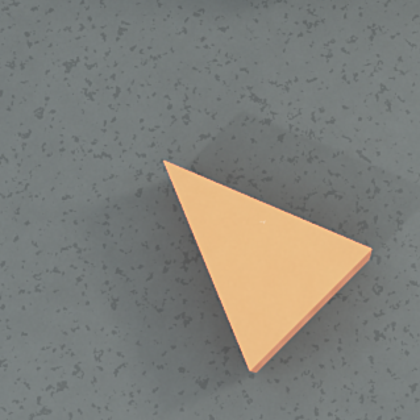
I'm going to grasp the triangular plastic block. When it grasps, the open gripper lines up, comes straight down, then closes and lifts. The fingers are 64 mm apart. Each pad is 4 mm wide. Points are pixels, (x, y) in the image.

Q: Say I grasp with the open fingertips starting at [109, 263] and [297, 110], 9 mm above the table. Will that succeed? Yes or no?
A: Yes
